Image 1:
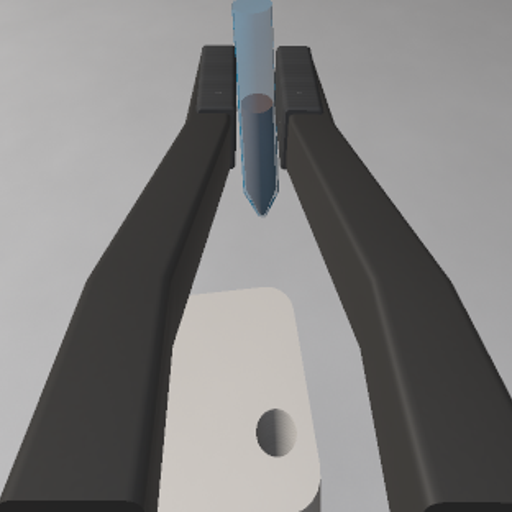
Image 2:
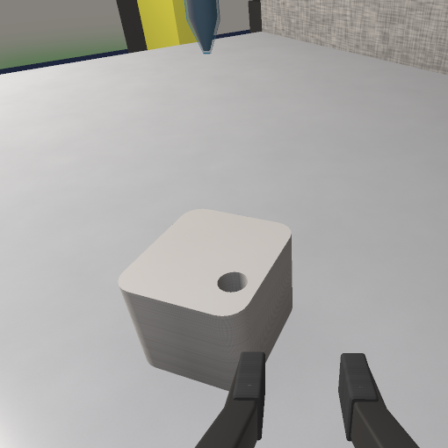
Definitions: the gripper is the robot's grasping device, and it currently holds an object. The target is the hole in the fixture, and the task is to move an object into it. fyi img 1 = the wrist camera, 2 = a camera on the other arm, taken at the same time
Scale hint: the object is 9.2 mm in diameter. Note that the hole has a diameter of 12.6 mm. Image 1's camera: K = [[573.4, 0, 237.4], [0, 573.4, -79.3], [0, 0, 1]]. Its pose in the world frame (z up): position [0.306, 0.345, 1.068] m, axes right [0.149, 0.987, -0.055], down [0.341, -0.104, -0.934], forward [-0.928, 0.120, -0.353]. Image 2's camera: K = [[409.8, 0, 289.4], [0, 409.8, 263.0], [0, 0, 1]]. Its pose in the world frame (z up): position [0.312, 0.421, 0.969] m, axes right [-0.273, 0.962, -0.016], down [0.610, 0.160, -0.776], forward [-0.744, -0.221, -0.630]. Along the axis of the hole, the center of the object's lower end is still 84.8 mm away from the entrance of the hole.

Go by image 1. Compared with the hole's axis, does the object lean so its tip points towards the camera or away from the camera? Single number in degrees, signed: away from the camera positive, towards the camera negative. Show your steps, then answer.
If it were straight, the object would be seen about 42° from end-on
It's seen about 45° from end-on
Its tail end leans 45 - 42 = 3° away from the camera, so its tip points towards the camera
Final answer: -3
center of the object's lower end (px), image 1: (262, 214)
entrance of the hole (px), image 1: (276, 432)
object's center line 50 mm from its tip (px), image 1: (254, 46)
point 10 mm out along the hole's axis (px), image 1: (275, 411)
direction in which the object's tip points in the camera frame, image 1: [0.05, 0.95, 0.31]
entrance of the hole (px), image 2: (232, 281)
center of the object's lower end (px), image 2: (207, 53)
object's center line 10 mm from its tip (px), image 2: (202, 13)
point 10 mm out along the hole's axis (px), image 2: (229, 263)
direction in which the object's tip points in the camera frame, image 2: [0.00, 0.80, 0.60]
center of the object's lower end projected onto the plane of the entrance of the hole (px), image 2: (235, 275)
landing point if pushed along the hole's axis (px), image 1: (273, 417)
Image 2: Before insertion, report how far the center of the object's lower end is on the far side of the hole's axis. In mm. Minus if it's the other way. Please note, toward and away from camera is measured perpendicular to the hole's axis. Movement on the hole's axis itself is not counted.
3.7
